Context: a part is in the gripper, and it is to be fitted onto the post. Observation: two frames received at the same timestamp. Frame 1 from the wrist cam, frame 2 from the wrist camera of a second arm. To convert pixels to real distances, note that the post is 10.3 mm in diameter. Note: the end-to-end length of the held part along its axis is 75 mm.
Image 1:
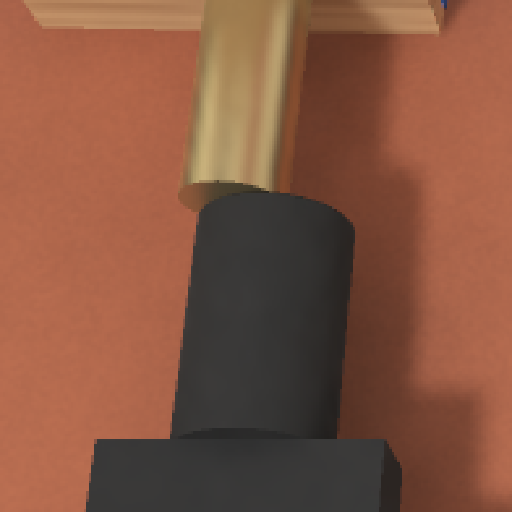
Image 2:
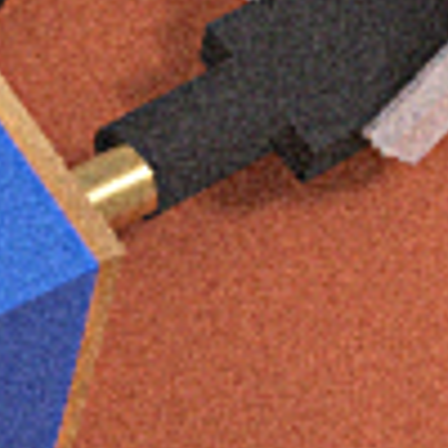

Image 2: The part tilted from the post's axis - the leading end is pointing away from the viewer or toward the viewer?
away
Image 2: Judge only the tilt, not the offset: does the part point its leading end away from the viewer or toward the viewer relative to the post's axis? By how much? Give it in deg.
1.7 degrees away
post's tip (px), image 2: (136, 178)
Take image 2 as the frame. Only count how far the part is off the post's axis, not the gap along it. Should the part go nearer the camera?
Yes
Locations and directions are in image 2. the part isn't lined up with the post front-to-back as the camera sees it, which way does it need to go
forward, toward the camera
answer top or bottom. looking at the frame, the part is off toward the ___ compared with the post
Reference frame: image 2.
top
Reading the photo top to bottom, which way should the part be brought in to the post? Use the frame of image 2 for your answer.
Toward the bottom
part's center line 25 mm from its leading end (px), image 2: (258, 101)
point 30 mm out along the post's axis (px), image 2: (301, 97)
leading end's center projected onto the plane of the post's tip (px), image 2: (119, 176)
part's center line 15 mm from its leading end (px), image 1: (262, 364)
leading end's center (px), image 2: (122, 174)
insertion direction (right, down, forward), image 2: [-0.89, 0.40, -0.23]
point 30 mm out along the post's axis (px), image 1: (194, 501)
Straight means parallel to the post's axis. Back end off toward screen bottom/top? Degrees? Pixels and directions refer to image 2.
Toward screen top, 2.3°
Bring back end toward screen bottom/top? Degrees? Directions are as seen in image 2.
Toward screen bottom, 2.3°
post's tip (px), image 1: (232, 202)
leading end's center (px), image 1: (277, 224)
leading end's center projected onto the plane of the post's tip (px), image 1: (277, 219)
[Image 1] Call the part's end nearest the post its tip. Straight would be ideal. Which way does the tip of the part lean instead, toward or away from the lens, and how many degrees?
Away from the lens, 2.9°
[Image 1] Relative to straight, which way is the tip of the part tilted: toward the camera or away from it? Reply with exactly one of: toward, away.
away
